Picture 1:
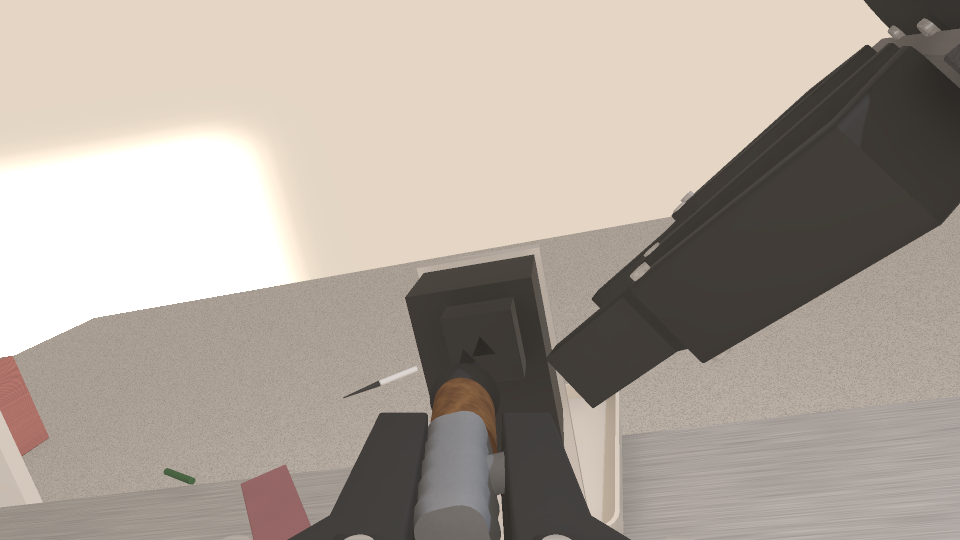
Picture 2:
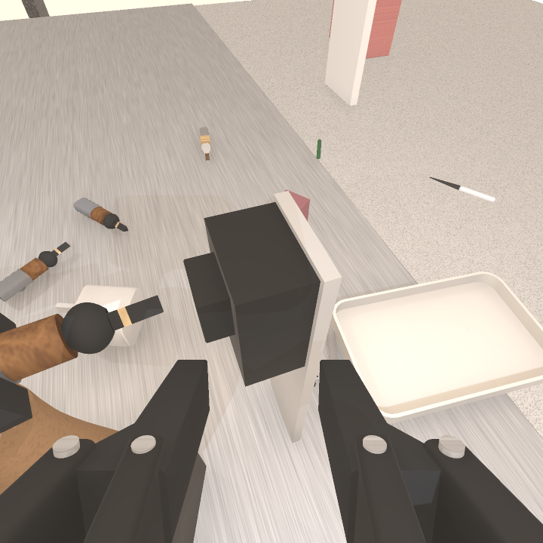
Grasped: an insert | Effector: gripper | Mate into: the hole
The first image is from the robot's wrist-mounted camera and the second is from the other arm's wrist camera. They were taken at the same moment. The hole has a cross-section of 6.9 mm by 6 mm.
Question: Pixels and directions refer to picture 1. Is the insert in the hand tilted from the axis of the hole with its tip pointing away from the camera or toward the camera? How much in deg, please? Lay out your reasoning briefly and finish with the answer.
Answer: If it were straight, the insert would be seen about 27° from end-on
It's seen about 22° from end-on
Its back end leans 27 - 22 = 5° toward the camera, so its tip points away from the camera
Answer: away, 5 degrees

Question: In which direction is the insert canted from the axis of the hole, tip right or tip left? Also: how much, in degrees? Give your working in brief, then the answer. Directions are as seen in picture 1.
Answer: Tip at (466, 361)
50 mm back along its center line: (461, 463)
If it were straight, that would be at (428, 474)
The difference has a component of 28.4 px right
At about 5.31 px/mm, that's 28.4 / 5.31 = 5.3 mm
Its back end leans asin(5.3 / 50) = 6° that way, so its tip points left
Answer: left, 6 degrees
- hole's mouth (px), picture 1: (482, 349)
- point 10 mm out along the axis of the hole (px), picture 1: (478, 364)
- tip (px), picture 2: (160, 301)
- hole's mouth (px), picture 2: (194, 302)
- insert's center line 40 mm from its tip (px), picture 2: (29, 349)
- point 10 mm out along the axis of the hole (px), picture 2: (165, 310)
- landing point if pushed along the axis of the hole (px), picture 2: (192, 293)
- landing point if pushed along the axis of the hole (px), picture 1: (472, 345)
